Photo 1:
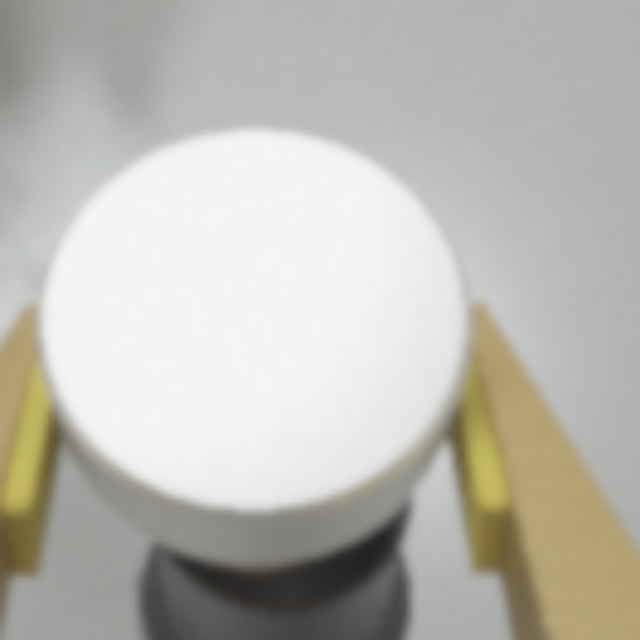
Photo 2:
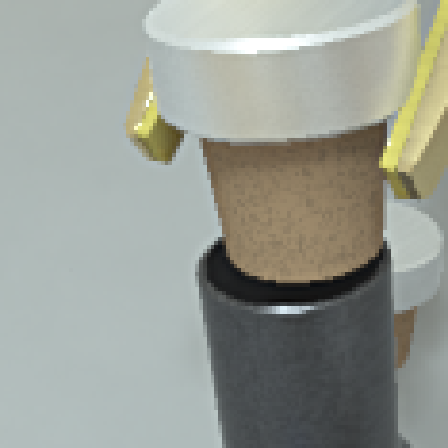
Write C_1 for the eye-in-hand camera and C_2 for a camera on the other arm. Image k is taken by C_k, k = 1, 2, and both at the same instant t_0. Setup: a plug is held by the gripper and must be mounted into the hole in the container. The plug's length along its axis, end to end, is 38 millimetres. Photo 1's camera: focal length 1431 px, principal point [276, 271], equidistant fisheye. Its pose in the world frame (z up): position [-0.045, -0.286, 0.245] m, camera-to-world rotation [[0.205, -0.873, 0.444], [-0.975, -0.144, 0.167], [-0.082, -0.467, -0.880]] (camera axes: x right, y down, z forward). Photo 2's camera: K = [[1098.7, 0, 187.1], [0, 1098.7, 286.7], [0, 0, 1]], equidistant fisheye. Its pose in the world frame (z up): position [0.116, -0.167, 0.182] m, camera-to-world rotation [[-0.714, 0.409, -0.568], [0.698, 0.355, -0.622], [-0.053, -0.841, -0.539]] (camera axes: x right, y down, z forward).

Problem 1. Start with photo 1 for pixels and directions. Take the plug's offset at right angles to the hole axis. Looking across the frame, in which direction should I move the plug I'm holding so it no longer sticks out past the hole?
To the right.

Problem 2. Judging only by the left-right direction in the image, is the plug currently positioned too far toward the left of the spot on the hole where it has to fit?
Yes

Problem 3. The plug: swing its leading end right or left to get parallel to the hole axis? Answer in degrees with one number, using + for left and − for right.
0
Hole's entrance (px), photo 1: [280, 483]
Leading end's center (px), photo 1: [255, 465]
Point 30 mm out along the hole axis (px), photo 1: [285, 373]
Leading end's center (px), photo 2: [305, 241]
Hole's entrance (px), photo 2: [293, 257]
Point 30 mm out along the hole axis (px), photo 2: [273, 77]
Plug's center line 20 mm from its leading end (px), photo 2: [292, 120]
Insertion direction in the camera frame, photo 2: [0.14, 0.86, 0.50]
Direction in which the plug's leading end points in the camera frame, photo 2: [0.14, 0.86, 0.50]
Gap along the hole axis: 3.9 mm
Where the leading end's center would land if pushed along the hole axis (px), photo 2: [307, 263]
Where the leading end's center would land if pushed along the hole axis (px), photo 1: [255, 478]

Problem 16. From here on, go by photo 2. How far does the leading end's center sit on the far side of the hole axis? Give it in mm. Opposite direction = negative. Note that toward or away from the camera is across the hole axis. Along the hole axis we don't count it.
-2.1

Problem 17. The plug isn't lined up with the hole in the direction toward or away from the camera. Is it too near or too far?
Too near
